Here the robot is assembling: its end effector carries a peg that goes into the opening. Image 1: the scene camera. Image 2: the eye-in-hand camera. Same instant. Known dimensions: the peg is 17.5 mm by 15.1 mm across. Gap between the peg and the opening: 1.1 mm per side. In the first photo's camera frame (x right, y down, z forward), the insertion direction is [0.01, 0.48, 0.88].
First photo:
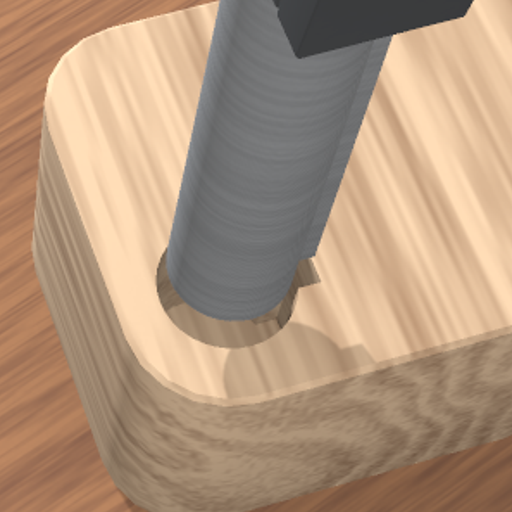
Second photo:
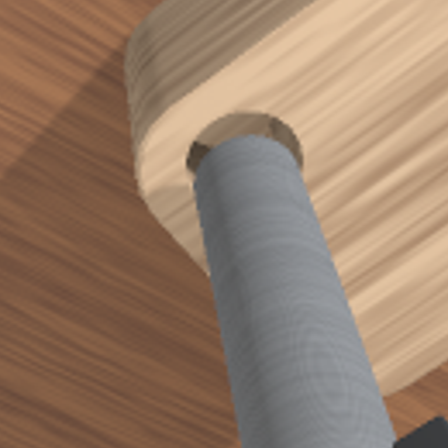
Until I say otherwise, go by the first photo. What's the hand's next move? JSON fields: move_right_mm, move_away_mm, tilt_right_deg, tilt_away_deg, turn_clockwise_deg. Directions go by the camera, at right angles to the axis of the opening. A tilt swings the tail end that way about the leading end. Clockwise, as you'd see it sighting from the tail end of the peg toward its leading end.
{"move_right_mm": 0.3, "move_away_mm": 0.5, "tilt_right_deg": 0, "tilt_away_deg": 0, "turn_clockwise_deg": 0}
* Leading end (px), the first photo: (229, 263)
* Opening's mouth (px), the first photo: (227, 283)
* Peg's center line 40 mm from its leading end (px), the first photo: (279, 84)
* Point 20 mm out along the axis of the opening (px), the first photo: (249, 204)
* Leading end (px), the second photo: (247, 183)
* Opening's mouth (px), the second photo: (244, 165)
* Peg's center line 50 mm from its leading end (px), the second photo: (309, 411)
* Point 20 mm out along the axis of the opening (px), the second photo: (264, 236)
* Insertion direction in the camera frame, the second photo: [0.00, -0.36, 0.93]
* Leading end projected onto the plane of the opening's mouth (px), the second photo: (241, 163)
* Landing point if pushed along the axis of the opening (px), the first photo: (223, 286)
